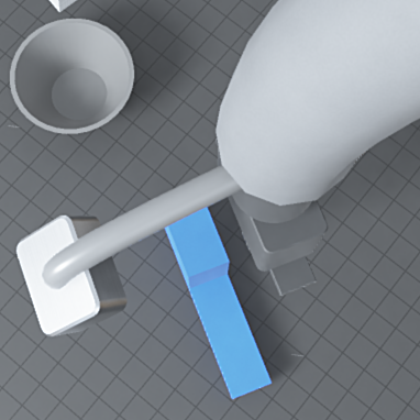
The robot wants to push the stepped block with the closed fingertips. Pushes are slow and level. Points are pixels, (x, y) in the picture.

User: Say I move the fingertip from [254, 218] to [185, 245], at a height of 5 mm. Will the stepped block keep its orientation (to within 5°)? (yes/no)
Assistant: no

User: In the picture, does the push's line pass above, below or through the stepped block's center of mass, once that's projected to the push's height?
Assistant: Above it

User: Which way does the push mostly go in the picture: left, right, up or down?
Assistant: left
